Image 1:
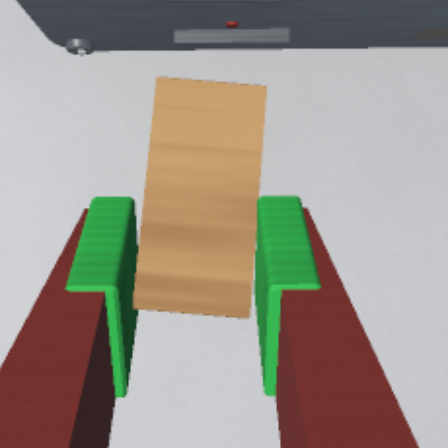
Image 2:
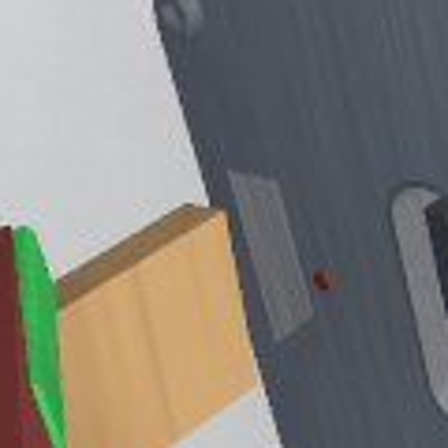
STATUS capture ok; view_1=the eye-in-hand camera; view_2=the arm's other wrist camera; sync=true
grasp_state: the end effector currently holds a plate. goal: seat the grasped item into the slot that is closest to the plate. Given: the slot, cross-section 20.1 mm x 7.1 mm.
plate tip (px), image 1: (211, 85)
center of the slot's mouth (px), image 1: (232, 35)
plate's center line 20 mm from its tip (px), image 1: (201, 206)
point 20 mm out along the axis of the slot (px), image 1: (233, 152)
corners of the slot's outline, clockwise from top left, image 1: (171, 29), (293, 28), (289, 41), (174, 43)
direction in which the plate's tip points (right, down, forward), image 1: [0.08, -0.98, 0.18]
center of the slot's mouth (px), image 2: (276, 266)
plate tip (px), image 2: (224, 294)
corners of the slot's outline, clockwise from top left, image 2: (226, 170), (277, 180), (325, 360), (276, 343)
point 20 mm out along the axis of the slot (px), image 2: (123, 373)
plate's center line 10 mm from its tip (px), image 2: (147, 344)
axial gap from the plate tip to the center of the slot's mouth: 9.5 mm
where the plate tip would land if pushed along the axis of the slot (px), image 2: (296, 243)
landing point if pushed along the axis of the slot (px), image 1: (211, 28)
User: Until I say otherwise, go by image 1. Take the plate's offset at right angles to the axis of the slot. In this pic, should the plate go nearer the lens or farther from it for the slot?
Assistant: Farther
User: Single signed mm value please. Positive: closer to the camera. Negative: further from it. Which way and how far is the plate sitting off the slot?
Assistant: 3.8
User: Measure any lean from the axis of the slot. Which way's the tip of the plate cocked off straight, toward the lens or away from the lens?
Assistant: Away
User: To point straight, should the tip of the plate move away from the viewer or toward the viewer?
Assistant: toward
